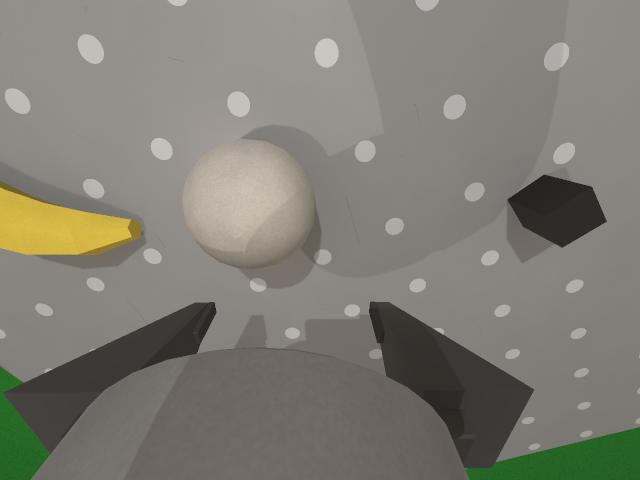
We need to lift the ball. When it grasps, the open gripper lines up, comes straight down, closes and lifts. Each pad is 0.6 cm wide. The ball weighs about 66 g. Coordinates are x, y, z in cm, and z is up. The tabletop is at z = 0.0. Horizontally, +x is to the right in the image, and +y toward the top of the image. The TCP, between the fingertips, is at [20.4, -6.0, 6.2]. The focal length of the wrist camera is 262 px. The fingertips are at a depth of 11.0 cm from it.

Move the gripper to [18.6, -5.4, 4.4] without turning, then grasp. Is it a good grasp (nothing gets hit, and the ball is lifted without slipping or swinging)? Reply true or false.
false

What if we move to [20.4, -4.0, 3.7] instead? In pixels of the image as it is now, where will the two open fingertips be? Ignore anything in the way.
[227, 238] and [363, 238]

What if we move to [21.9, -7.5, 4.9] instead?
[259, 313] and [391, 313]
